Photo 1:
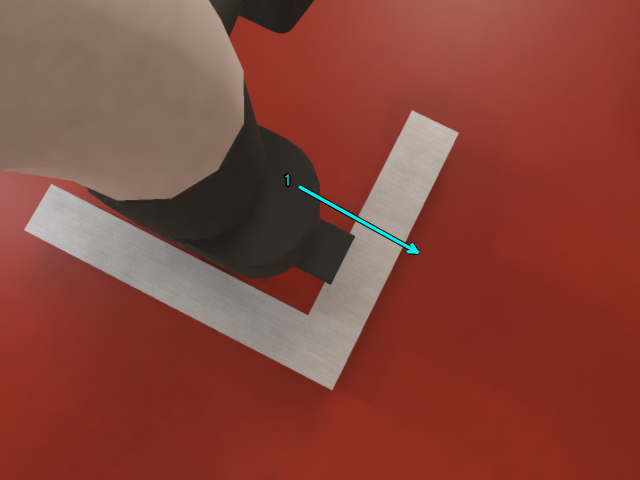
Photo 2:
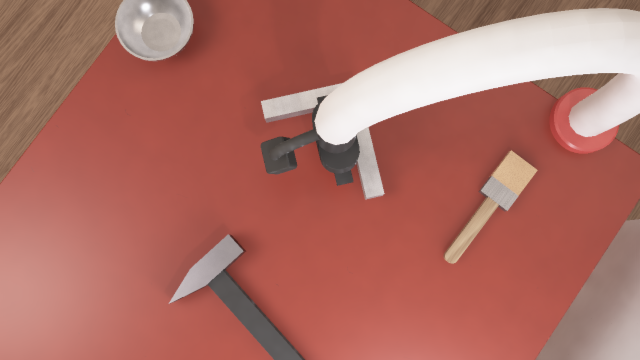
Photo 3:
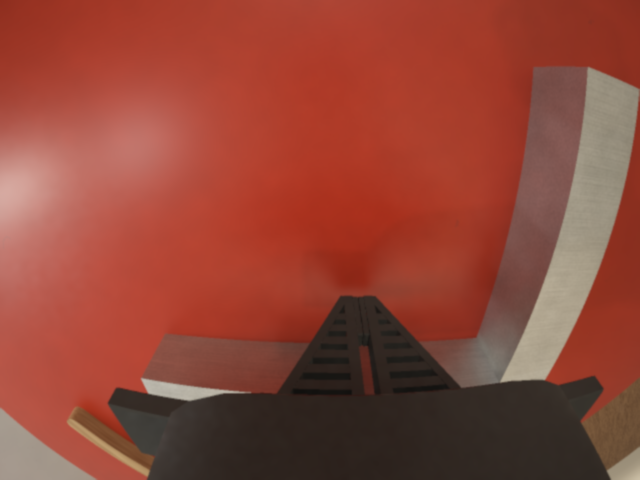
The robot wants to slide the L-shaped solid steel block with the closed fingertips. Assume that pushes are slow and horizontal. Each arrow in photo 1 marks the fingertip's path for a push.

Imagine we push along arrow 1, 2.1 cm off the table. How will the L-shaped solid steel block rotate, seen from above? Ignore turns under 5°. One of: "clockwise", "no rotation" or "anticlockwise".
clockwise
